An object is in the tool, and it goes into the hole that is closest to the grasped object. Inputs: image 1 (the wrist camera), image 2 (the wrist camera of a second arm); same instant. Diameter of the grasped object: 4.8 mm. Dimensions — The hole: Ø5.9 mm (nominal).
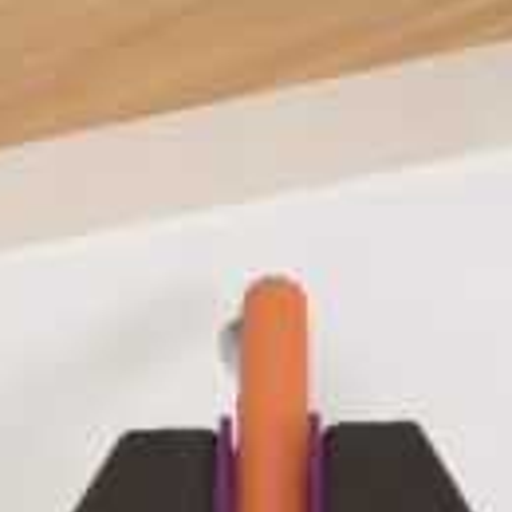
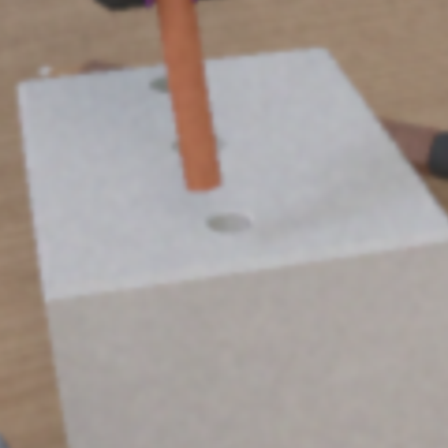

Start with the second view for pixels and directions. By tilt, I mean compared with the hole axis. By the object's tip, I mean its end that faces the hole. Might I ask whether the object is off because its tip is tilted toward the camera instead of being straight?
Yes
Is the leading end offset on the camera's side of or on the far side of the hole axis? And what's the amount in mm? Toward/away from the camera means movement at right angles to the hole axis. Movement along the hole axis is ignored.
camera's side, 7 mm
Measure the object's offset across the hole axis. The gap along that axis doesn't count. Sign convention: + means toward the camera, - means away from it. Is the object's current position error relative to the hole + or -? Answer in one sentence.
The error is +.
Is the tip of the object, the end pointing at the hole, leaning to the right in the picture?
Yes
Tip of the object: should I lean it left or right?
Left.
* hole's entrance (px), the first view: (256, 352)
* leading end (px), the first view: (274, 305)
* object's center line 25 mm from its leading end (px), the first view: (272, 474)
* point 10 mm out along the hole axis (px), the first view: (239, 399)
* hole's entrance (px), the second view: (229, 220)
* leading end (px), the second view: (204, 185)
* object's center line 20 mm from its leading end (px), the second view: (179, 32)
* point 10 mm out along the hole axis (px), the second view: (225, 153)
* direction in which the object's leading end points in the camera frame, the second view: [0.08, 0.93, 0.35]
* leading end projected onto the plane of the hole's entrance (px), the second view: (208, 247)
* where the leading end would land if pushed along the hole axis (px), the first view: (287, 267)
